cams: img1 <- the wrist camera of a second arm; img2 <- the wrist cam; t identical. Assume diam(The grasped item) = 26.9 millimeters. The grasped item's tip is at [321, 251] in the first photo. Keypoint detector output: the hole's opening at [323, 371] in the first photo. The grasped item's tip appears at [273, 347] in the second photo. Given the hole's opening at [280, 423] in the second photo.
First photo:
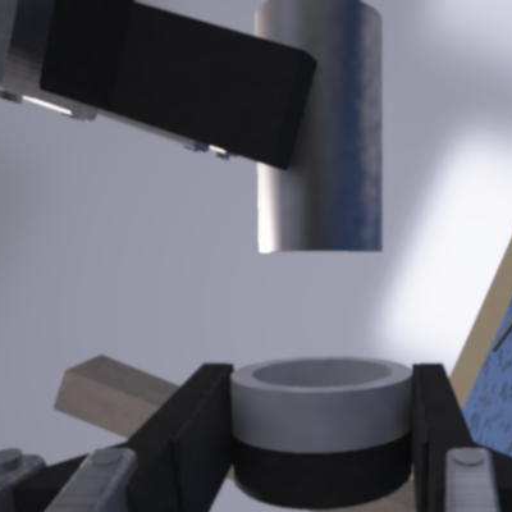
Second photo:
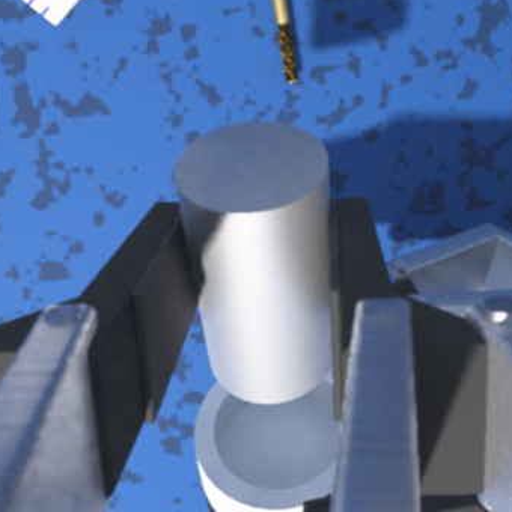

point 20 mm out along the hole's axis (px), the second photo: [275, 368]
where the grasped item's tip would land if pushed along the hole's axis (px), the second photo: [281, 423]
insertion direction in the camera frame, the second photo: [0.03, 0.84, 0.55]
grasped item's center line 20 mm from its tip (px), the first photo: [320, 159]
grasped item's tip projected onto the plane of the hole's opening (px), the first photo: [323, 371]
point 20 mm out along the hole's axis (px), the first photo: [322, 283]
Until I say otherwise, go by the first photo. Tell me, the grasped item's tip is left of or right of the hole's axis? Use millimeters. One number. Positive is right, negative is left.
0.0
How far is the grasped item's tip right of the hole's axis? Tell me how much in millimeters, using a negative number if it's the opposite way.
0.0
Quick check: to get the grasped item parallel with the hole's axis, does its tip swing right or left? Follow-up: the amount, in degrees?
0.1° right
